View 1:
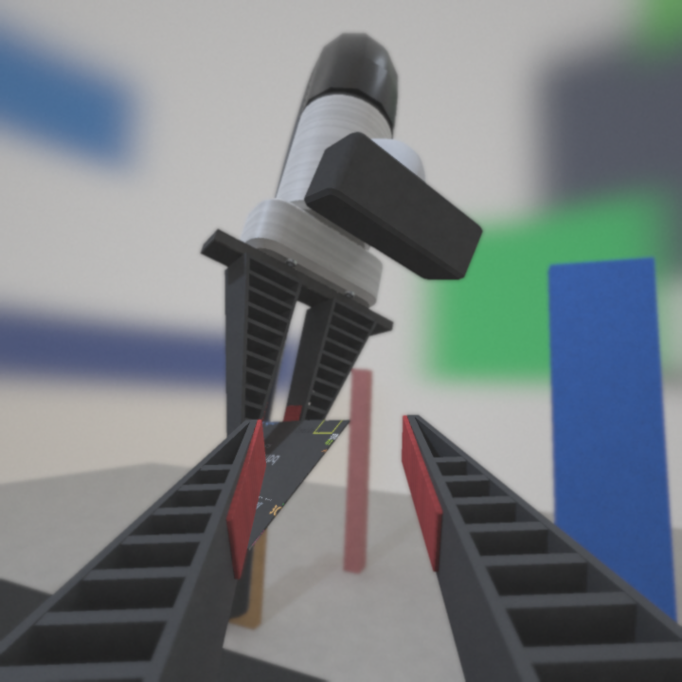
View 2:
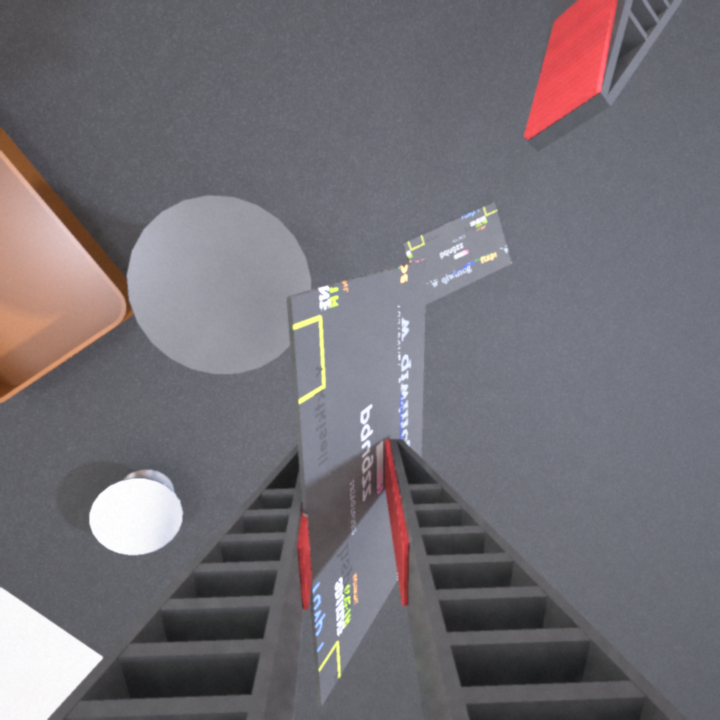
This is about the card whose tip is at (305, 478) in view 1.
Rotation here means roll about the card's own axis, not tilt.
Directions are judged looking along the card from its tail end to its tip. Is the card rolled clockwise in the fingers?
no
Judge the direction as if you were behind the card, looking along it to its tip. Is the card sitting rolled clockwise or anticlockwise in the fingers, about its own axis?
anticlockwise
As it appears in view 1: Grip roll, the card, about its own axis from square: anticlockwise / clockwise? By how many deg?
clockwise, 30.9°
